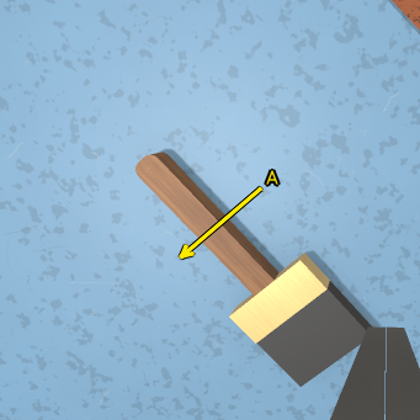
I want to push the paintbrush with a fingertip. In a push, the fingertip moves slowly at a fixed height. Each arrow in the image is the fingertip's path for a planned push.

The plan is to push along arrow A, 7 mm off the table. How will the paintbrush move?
It slides, and turns counterclockwise by about 25° (seen from above).
